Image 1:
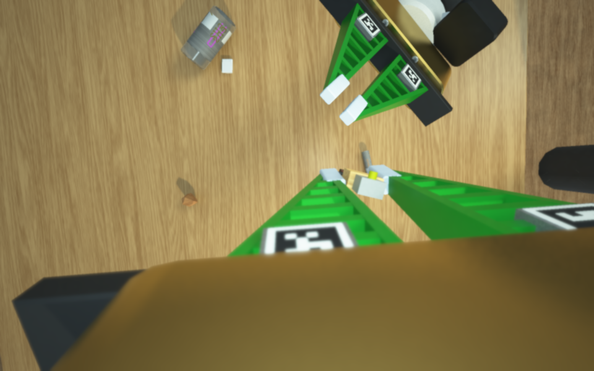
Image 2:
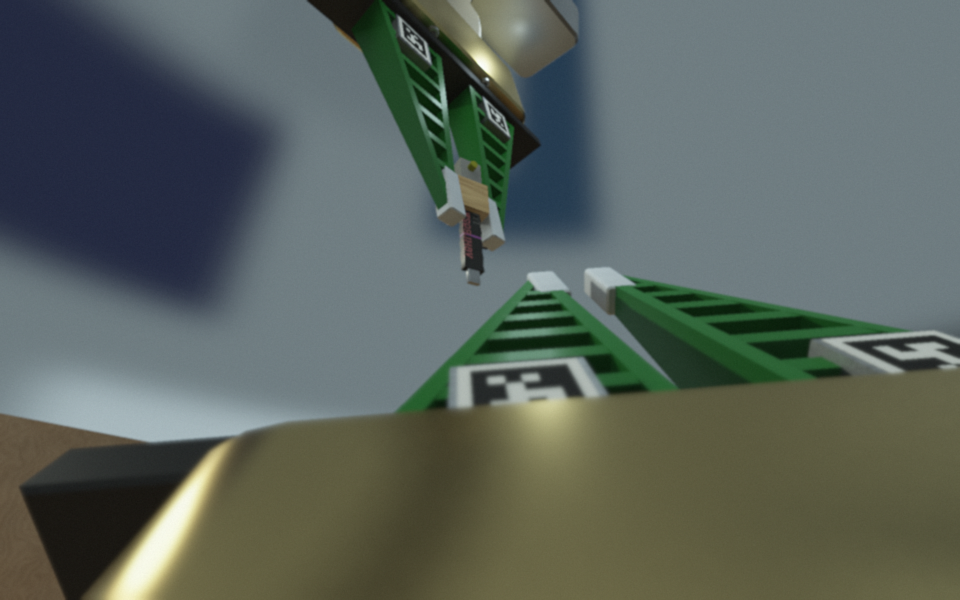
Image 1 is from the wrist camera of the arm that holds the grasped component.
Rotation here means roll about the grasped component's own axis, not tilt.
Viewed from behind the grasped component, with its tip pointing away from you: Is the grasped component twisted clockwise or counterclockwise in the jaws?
Clockwise
